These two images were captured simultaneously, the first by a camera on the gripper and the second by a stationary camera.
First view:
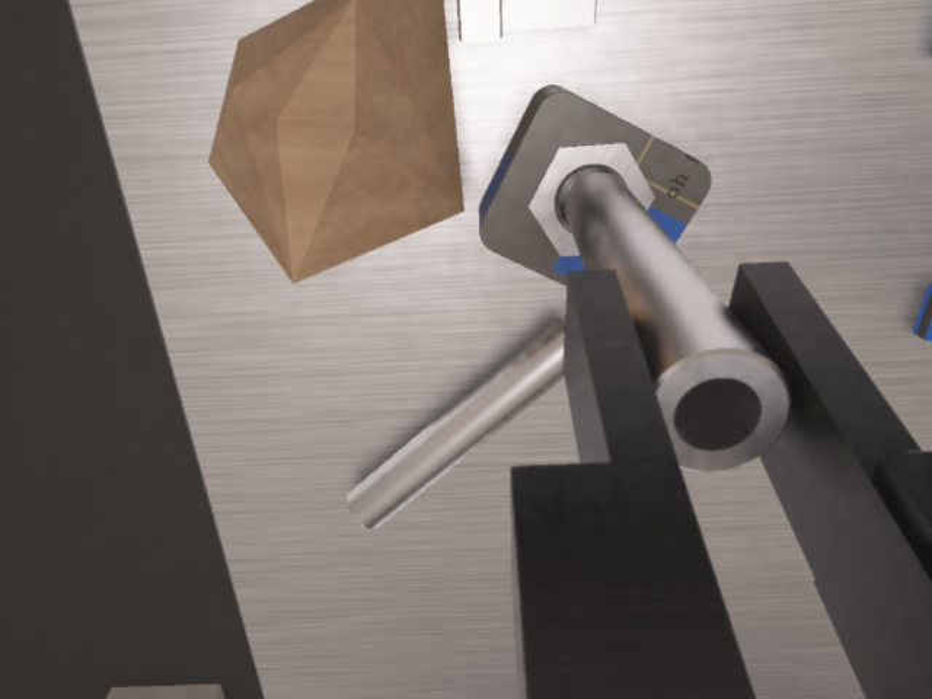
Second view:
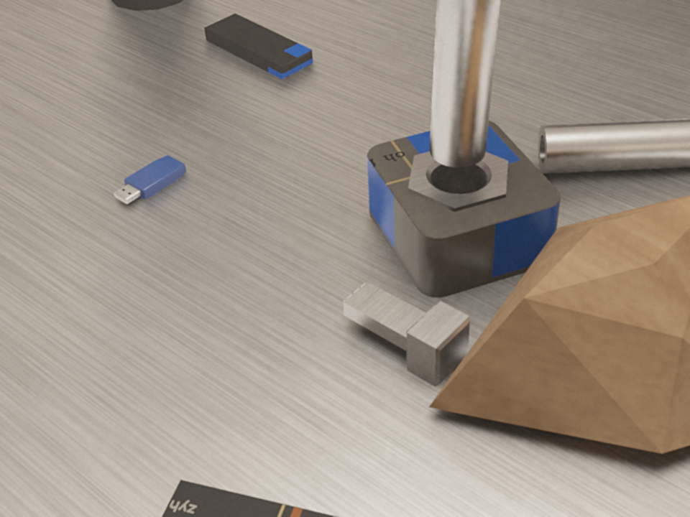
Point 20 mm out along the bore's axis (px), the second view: (460,124)
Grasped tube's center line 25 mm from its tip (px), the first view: (611,229)
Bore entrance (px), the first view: (591,201)

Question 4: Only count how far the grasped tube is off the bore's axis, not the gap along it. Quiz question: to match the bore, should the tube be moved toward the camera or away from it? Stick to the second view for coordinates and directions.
Away from it

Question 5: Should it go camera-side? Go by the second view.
No.
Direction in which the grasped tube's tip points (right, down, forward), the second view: [0.02, 0.73, 0.68]

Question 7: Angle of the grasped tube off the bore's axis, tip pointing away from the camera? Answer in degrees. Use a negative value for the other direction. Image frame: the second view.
1
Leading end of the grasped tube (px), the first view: (597,205)
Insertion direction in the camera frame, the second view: [0.05, 0.75, 0.66]
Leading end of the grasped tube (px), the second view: (457,150)

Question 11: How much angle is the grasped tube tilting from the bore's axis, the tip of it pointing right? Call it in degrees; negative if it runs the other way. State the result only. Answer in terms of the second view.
-2
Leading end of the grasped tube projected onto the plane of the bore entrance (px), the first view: (591,197)
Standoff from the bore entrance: 10 mm
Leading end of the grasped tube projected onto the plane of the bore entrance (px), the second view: (456,175)
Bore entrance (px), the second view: (458,174)
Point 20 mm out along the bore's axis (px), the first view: (603,219)
